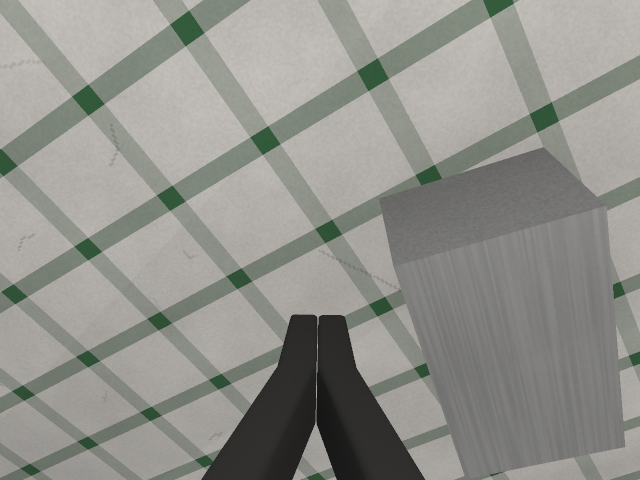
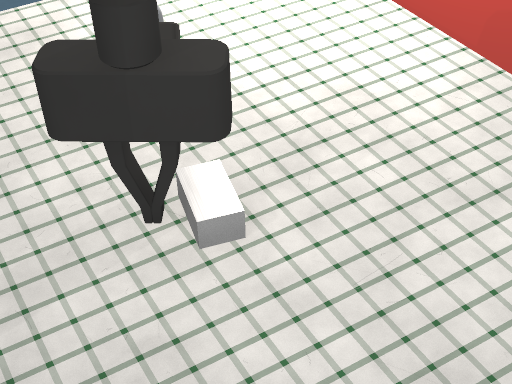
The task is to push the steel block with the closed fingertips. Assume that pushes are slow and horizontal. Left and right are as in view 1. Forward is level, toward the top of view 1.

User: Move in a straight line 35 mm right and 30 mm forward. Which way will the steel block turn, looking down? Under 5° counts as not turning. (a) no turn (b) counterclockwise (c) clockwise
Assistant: c
